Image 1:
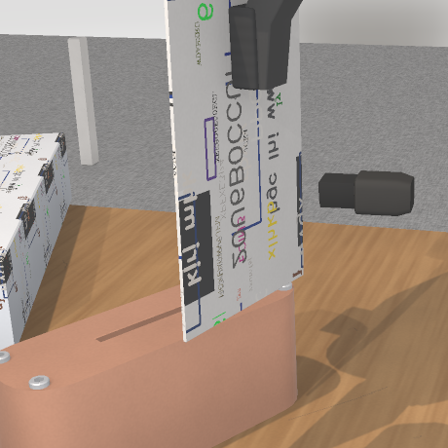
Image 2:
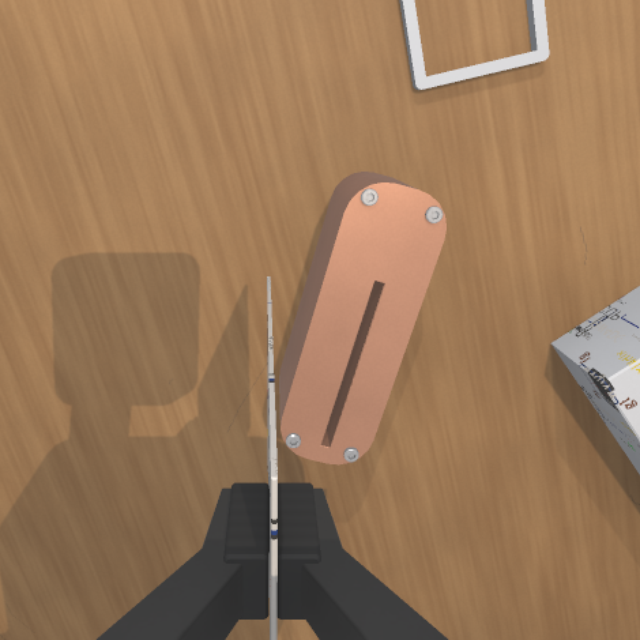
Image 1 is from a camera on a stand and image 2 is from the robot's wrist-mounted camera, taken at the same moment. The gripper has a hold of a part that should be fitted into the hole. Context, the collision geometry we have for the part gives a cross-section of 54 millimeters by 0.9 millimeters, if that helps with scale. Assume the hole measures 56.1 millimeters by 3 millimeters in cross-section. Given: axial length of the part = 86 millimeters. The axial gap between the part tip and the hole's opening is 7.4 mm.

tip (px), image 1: (248, 305)
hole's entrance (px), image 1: (184, 307)
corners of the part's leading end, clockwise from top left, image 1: (187, 340), (298, 276), (301, 276), (190, 340)
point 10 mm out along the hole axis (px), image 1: (181, 274)
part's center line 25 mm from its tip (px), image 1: (245, 214)
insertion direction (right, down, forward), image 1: [0.01, 0.94, 0.34]
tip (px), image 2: (268, 364)
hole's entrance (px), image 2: (351, 367)
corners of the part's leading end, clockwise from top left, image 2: (267, 280), (270, 280), (270, 440), (267, 440)
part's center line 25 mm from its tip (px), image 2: (269, 410)
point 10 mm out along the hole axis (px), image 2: (356, 382)
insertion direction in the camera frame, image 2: [0.00, -0.26, 0.97]
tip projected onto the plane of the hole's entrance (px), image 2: (269, 354)
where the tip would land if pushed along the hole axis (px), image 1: (249, 331)
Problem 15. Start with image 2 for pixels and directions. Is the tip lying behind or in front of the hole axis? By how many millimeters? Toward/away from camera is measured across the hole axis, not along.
in front, 8.4 mm
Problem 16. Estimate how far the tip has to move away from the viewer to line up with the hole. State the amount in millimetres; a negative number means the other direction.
8.4
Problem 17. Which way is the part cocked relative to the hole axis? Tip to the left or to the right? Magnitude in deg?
0 degrees
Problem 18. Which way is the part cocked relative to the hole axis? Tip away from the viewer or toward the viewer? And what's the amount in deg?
toward, 3 degrees
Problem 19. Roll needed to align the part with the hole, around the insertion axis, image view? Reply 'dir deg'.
cw 15
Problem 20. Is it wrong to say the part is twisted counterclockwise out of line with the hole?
No
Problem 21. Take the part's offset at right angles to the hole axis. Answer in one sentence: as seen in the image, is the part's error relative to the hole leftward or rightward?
Its error is leftward.
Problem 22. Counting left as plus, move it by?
-24.1 mm
